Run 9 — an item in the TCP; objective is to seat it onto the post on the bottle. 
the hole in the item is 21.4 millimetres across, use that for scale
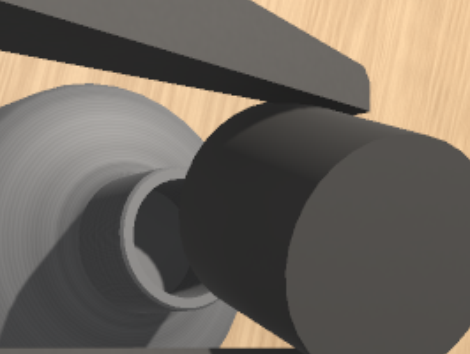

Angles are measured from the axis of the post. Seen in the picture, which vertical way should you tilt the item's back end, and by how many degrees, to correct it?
Up, 16°

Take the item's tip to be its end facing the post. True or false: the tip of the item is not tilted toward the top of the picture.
False
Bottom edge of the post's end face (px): (197, 307)
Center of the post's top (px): (186, 238)

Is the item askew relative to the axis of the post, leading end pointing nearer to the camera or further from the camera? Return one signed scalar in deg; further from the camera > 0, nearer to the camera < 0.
12

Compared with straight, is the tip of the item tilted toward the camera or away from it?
The tip is tilted 12° away from the camera.

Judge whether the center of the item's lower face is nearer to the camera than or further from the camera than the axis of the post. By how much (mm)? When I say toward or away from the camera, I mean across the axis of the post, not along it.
Nearer, 5.8 mm

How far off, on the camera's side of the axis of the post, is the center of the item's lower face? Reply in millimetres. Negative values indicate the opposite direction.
5.8
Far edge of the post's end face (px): (242, 230)
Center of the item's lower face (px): (278, 209)
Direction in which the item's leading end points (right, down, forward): [-0.56, -0.31, 0.77]
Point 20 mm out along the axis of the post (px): (273, 226)
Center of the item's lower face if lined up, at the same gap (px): (318, 220)
